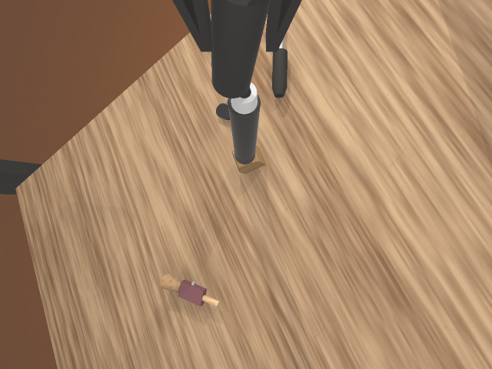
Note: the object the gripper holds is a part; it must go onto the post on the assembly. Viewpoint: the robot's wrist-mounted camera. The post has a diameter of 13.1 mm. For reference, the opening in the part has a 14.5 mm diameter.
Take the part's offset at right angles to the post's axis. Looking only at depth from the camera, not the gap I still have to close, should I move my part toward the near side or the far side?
Toward the far side.
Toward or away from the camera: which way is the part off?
Toward the camera
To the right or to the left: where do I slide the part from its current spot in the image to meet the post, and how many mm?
To the right, 5.5 mm
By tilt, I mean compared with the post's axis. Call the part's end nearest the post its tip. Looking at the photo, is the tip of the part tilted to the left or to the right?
To the left.
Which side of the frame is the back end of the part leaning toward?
Right
